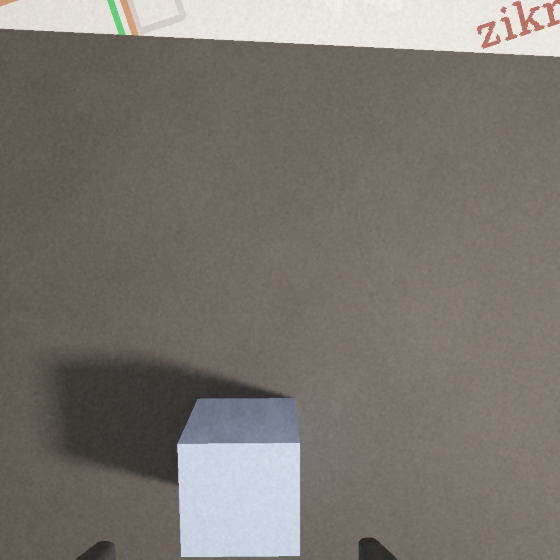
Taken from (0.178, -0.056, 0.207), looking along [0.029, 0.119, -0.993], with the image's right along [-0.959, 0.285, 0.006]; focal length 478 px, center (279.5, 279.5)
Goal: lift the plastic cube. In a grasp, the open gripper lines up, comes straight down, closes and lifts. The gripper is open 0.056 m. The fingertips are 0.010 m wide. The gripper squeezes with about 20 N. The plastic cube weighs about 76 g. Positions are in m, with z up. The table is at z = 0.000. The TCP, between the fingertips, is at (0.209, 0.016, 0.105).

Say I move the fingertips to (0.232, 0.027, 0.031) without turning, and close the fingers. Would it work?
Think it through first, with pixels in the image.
Open fingertips: (131, 468) and (275, 467)
Their height above the table: 0.031 m
Way in: a finger hits the plastic cube at (275, 493).
Answer: No
